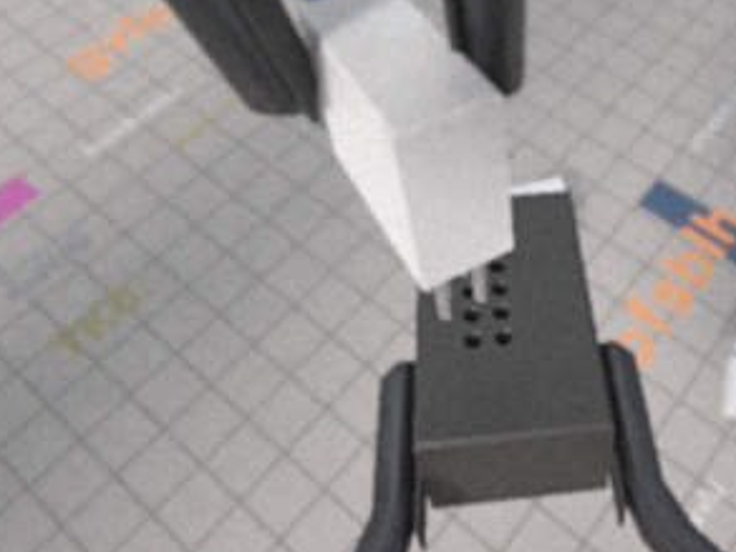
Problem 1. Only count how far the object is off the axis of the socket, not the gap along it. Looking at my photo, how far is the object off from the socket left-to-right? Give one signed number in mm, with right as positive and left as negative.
-5 mm
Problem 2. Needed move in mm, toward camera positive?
-8 mm
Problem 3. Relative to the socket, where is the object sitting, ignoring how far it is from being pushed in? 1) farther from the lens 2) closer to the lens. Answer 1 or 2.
2
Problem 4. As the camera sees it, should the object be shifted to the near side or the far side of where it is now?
the far side
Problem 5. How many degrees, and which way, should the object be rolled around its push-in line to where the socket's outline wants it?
26° clockwise.
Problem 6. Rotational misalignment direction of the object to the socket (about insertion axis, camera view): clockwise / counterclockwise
counterclockwise
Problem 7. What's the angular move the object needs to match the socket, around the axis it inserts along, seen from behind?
26 degrees clockwise
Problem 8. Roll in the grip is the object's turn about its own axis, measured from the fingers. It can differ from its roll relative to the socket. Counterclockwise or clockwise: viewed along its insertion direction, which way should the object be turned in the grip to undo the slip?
It should be turned clockwise in the grip.
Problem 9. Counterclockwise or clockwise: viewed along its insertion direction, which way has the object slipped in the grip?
It has slipped counterclockwise in the grip.
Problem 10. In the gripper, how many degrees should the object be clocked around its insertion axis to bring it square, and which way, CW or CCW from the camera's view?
26° CW
